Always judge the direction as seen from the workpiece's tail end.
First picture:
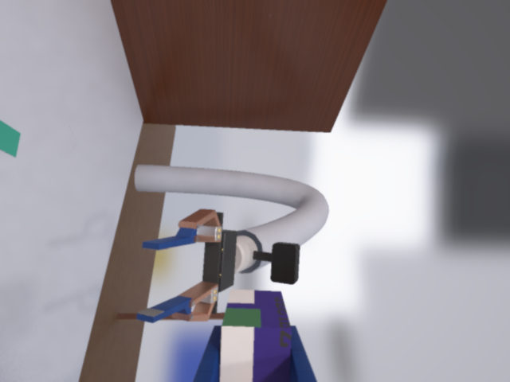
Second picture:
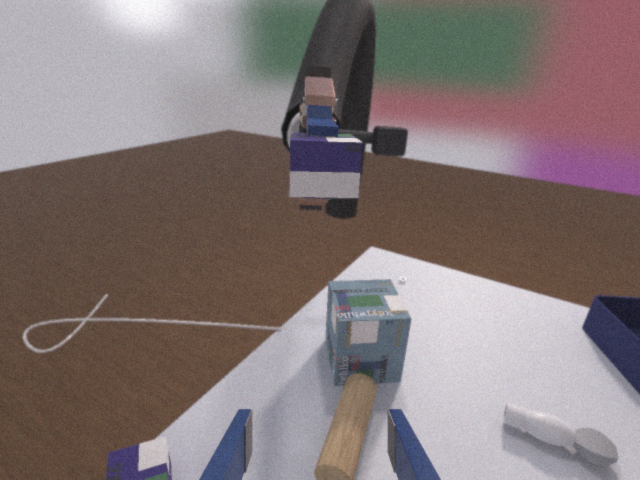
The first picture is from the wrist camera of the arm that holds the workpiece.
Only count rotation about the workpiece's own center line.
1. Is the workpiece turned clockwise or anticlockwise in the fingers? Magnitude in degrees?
1.8 degrees clockwise
